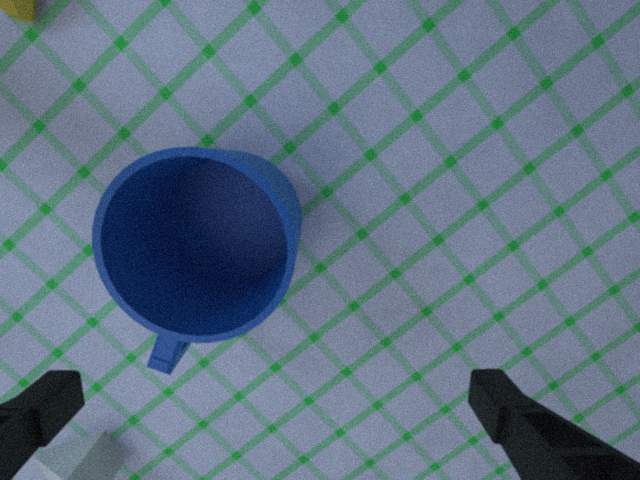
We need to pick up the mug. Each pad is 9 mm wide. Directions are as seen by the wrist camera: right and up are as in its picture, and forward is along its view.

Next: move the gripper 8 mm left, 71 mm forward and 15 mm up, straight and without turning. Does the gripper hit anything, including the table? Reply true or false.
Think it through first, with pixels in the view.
Path of the gripper's tip: (277, 387) to (279, 296)
Height above the table: 133 mm to 60 mm
After 55 mm, a finger hits the mug at (134, 319).
Answer: true

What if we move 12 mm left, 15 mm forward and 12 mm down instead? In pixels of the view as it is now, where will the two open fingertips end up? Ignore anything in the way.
(76, 407) and (413, 405)
